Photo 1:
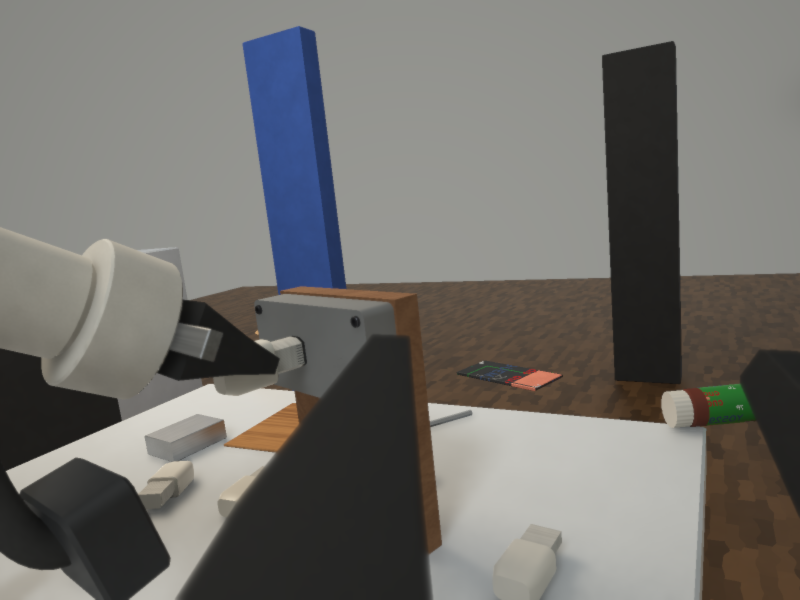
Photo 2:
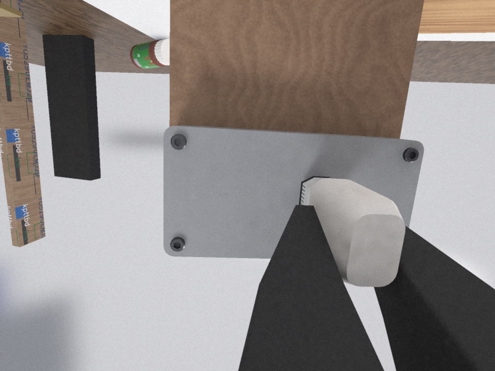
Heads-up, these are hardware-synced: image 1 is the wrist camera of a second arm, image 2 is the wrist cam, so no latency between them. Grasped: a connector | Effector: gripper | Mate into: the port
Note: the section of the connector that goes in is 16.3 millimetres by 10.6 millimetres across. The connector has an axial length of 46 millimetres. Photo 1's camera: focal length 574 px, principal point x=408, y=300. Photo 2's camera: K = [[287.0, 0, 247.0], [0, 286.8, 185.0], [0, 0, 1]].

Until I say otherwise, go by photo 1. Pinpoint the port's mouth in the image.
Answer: x=299, y=351
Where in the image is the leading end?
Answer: x=297, y=352
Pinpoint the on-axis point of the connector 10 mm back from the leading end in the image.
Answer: x=281, y=357
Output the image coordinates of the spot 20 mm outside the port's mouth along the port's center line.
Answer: x=267, y=361
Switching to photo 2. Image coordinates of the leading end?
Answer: x=314, y=198
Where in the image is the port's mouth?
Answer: x=313, y=197
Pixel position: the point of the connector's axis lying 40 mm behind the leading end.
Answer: x=363, y=241
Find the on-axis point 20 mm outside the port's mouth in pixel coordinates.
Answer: x=332, y=213
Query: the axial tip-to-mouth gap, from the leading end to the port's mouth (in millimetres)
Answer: 1.4 mm
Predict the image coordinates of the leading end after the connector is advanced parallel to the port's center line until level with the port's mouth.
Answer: x=313, y=197
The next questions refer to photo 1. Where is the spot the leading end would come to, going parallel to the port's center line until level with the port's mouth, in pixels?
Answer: x=299, y=351
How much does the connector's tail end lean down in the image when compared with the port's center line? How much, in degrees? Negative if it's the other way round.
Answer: 0
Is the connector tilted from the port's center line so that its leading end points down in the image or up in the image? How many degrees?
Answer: 0°
